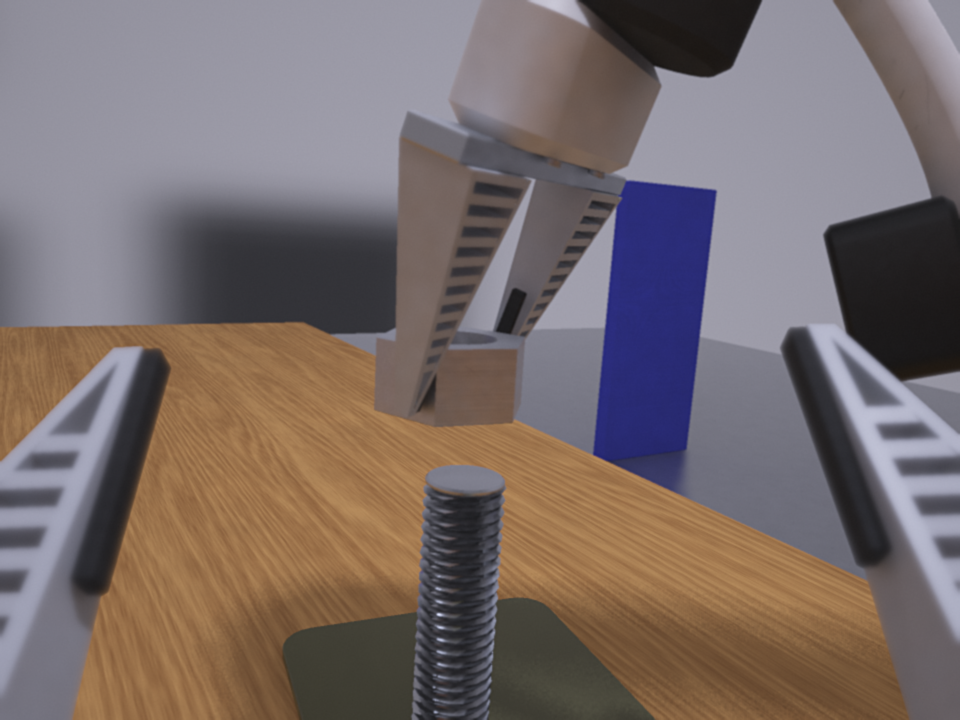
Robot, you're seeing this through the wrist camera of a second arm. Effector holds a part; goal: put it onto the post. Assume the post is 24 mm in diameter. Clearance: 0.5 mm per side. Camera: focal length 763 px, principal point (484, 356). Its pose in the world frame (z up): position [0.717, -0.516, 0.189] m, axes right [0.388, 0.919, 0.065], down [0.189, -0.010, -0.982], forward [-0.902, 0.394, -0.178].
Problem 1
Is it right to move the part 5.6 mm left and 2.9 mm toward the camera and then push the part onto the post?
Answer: No. That move goes the wrong way. Shift the part 5.6 mm right and 2.9 mm toward the camera. Then guide it straight on.

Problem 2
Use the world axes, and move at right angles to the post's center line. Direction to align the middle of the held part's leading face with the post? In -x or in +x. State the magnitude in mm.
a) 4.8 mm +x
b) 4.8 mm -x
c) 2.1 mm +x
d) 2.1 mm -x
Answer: a

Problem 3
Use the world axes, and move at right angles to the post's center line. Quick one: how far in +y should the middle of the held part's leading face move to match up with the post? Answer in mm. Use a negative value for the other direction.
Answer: 4.1

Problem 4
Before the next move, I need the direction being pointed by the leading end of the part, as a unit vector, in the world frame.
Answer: [0.01, 0.01, -1.00]

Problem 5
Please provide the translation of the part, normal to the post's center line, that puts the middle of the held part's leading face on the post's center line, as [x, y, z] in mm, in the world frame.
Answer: [4.8, 4.1, 0.0]

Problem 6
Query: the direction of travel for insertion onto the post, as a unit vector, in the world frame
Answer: [0.00, 0.00, -1.00]
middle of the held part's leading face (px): (450, 407)
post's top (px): (465, 477)
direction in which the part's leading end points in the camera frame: [-0.06, 0.98, 0.17]
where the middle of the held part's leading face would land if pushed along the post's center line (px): (446, 472)
